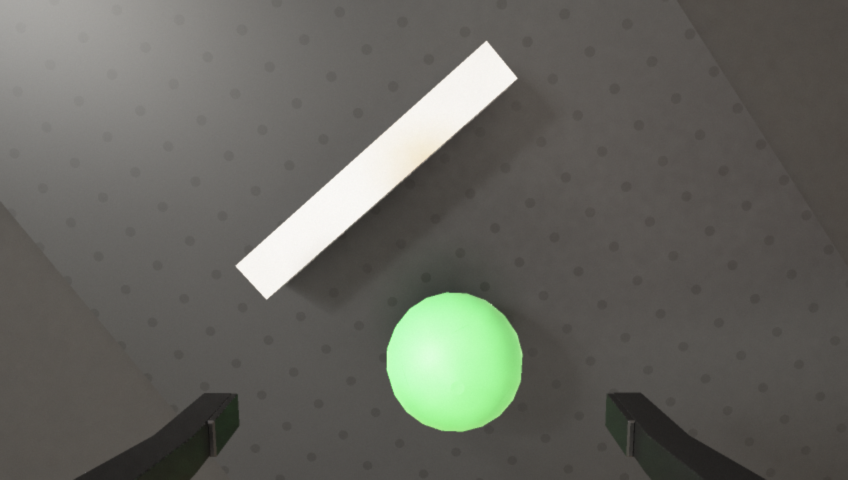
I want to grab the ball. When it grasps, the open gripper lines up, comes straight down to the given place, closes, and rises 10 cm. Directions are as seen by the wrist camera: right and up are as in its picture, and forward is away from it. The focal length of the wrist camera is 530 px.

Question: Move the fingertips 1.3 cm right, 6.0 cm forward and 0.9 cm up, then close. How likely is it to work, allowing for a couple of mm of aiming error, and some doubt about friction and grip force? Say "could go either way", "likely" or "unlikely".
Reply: likely

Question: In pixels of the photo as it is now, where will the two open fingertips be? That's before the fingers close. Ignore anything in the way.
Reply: (322, 340) and (588, 339)
